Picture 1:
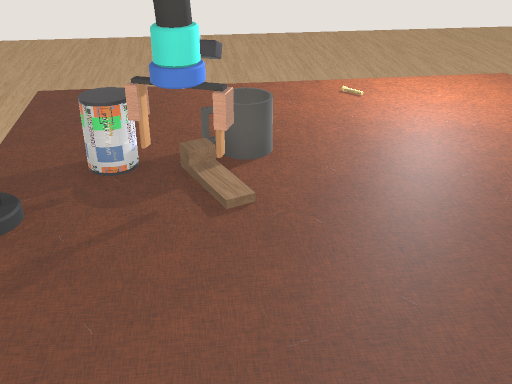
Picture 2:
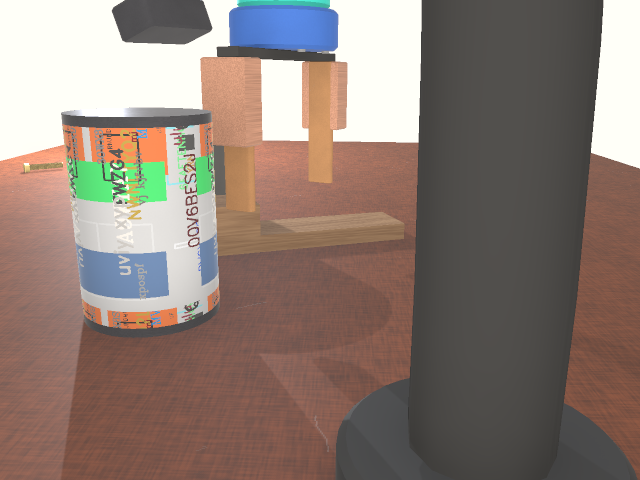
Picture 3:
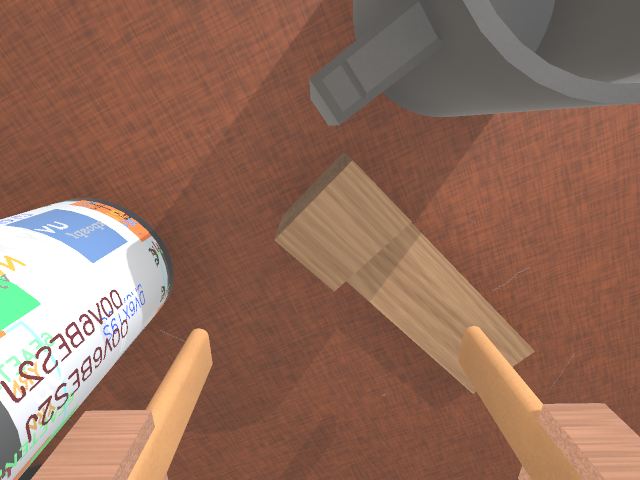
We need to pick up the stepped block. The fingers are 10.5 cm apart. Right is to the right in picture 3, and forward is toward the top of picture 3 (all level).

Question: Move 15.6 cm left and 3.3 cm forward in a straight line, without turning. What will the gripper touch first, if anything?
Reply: The can
